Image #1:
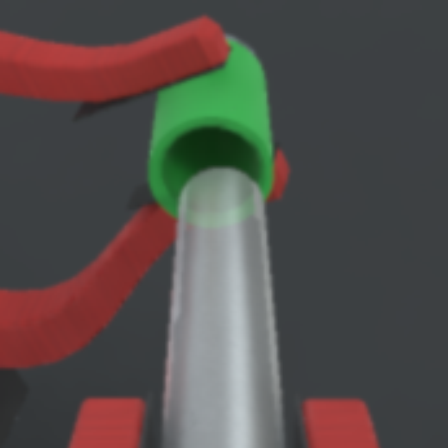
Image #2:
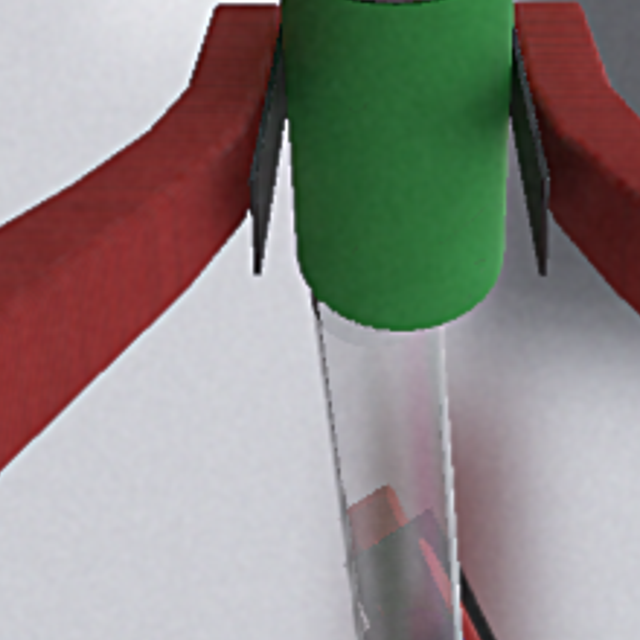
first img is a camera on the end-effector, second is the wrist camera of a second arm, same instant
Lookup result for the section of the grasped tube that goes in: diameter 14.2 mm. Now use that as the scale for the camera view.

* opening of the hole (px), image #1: [210, 173]
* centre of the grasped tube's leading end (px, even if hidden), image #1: [221, 203]
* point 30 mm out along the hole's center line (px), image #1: [209, 267]
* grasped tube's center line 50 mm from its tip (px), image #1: [222, 379]
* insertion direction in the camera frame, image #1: [0.04, -0.46, 0.88]
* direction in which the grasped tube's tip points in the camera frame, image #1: [0.04, -0.41, 0.91]
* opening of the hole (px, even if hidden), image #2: [399, 242]
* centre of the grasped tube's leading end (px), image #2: [374, 282]
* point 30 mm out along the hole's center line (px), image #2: [401, 433]
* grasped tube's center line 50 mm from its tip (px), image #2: [401, 558]
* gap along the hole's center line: 6.7 mm
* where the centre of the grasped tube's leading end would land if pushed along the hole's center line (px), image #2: [373, 237]
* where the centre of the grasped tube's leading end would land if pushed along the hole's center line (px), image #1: [221, 184]
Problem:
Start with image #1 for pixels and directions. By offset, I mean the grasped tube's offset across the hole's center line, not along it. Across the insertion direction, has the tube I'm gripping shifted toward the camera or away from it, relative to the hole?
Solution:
It has shifted away from the camera.
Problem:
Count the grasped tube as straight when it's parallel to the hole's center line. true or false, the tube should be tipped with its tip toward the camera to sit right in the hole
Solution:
true
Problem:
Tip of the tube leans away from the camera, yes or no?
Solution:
Yes
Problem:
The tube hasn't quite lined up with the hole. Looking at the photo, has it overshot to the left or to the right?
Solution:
It has overshot to the right.
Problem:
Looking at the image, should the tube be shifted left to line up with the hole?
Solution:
Yes
